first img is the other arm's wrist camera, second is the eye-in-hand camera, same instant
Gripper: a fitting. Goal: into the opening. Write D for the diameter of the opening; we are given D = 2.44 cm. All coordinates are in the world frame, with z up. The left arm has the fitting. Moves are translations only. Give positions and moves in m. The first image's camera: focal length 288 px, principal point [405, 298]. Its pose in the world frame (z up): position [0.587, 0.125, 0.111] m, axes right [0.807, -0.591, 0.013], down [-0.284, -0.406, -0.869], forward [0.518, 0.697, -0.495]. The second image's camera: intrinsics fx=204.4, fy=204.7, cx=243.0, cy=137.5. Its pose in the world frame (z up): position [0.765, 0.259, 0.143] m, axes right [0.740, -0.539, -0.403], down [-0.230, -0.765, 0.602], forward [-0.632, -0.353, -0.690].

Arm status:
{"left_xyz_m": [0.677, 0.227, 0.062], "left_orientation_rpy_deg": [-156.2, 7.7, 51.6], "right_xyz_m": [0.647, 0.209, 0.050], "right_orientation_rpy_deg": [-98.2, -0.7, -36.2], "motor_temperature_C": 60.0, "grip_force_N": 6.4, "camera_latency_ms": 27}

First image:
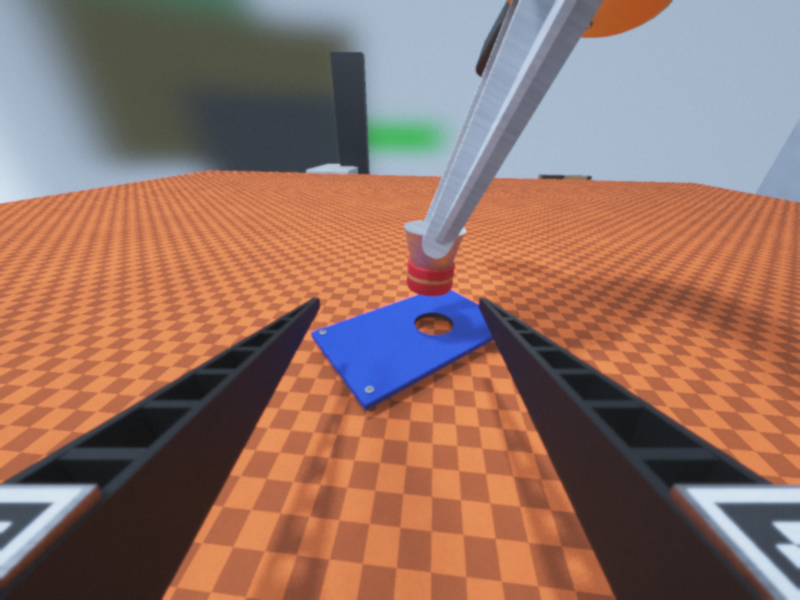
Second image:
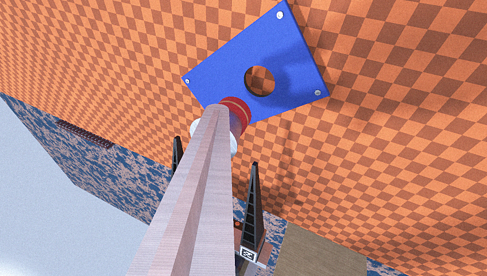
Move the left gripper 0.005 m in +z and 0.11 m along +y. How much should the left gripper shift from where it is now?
[0.000, 0.110, 0.005]
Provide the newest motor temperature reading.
60.0 C
